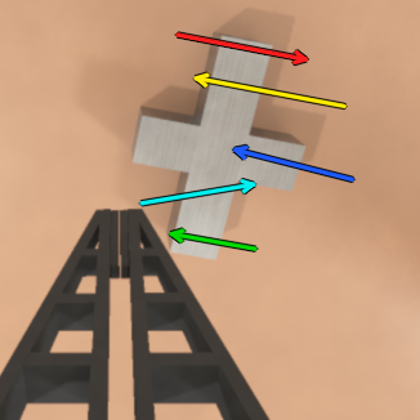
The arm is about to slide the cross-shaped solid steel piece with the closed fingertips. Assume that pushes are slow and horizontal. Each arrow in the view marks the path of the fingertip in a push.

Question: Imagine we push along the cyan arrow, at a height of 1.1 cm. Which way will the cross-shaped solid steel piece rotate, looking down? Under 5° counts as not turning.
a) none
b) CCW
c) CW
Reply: b

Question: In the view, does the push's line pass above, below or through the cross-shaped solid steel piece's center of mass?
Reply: Below it

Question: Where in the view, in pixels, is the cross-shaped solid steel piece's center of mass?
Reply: (214, 147)

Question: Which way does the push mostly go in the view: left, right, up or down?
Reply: right
